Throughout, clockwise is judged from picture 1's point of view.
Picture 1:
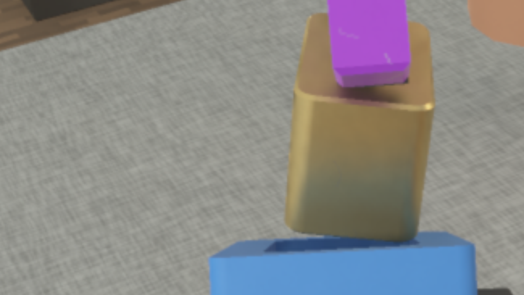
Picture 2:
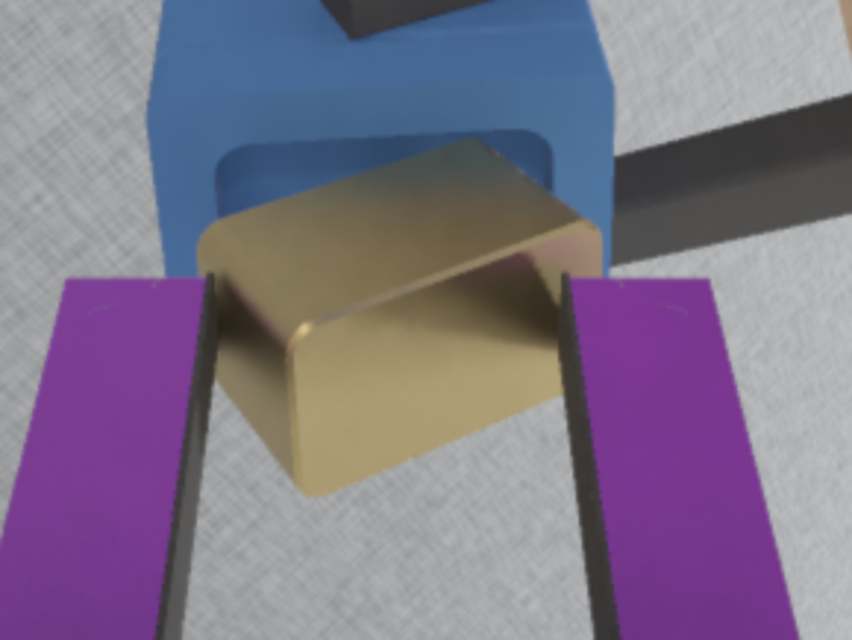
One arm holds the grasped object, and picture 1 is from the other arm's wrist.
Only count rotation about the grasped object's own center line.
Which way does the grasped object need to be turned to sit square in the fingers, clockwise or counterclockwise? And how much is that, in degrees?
Clockwise, 3°
